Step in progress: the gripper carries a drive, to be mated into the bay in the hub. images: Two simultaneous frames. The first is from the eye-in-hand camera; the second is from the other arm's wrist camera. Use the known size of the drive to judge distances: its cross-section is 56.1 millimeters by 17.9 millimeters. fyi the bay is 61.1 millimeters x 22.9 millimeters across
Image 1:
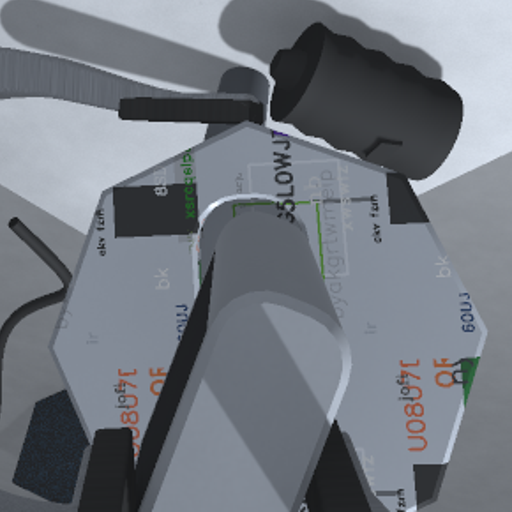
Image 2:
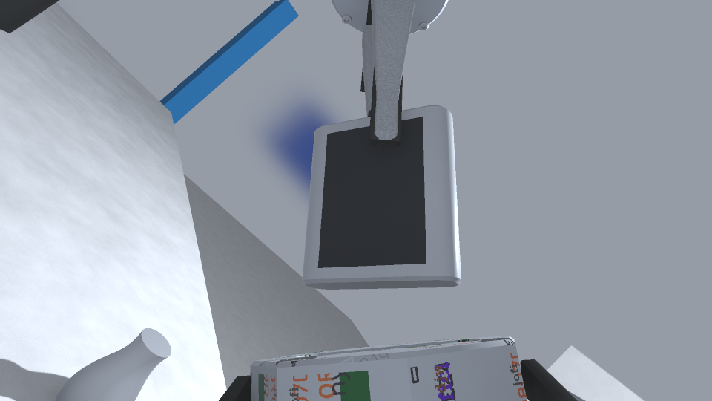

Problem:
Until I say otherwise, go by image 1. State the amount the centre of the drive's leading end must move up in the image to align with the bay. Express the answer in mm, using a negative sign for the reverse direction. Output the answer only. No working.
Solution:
-1.8
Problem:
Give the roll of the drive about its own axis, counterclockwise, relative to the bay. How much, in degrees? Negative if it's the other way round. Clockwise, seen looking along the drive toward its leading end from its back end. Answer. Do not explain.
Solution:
-25
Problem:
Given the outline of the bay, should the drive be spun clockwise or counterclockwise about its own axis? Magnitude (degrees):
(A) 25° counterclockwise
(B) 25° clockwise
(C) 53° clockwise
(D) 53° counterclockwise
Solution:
A
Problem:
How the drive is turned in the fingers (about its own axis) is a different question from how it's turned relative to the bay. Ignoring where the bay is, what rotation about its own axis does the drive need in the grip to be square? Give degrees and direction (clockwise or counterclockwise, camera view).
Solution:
25° counterclockwise
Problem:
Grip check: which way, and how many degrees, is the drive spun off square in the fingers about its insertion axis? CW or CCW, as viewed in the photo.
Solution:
CW 25°
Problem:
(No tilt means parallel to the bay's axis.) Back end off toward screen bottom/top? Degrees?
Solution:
Toward screen bottom, 7°
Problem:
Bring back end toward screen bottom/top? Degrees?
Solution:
Toward screen top, 7°
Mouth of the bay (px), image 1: (257, 347)
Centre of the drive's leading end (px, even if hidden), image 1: (224, 355)
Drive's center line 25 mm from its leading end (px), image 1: (223, 403)
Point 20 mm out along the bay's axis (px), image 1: (256, 365)
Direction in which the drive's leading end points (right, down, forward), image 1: [0.10, 0.02, 0.99]
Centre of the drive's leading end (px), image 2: (377, 285)
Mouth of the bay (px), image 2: (388, 347)
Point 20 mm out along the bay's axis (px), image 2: (382, 288)
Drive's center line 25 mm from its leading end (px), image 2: (379, 216)
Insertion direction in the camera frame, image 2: [0.09, 0.94, -0.32]
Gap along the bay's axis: 20.6 mm
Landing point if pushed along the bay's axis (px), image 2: (384, 348)
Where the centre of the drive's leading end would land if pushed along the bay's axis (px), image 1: (228, 337)
